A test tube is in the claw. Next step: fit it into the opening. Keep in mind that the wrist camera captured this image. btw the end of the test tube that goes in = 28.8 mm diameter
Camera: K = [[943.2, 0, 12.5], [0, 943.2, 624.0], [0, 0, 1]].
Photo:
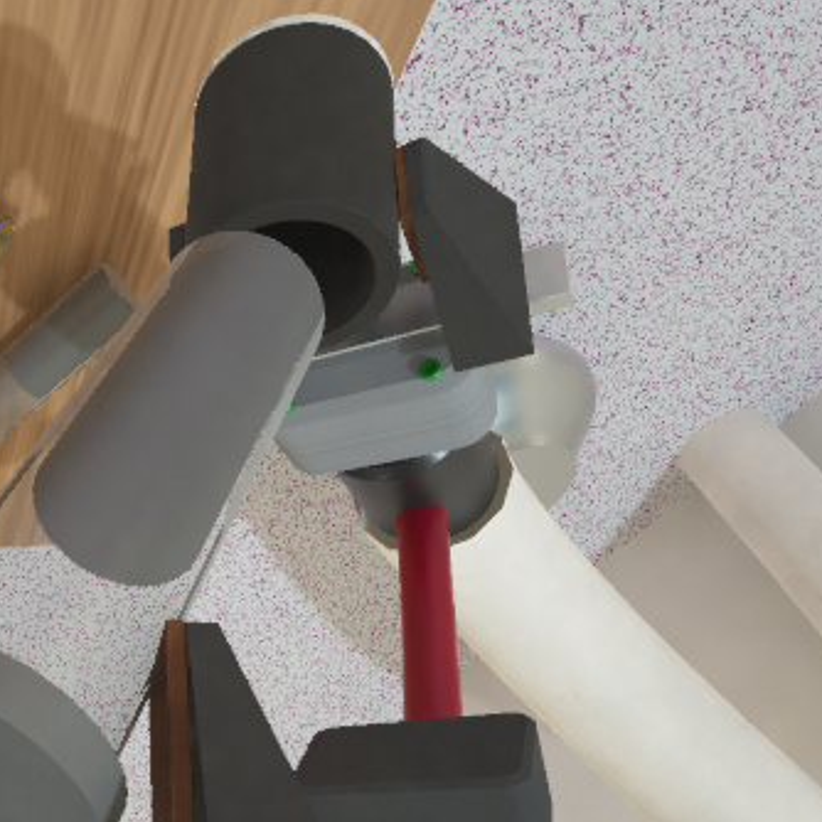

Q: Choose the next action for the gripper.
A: Swing the test tube's back end 15 deg right and 20 deg away from the camera, pivoting on its tip. Shift the test tube 8.2 mm right and 16.7 mm away from the camera. Then push it straight in.
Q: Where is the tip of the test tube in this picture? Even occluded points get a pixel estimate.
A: (239, 312)
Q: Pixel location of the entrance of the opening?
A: (287, 286)
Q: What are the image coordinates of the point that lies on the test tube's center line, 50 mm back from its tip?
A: (134, 484)
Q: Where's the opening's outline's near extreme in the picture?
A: (291, 220)
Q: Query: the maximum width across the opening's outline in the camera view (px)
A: 175 px
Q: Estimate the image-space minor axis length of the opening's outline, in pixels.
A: 121 px
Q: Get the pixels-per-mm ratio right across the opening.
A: 5.4
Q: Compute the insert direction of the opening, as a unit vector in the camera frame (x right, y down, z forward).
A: [0.13, -0.91, 0.40]
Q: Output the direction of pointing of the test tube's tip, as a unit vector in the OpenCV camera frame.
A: [0.43, -0.68, 0.59]
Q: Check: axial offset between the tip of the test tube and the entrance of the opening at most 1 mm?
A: No
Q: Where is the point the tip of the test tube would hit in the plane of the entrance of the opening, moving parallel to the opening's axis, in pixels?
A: (243, 220)
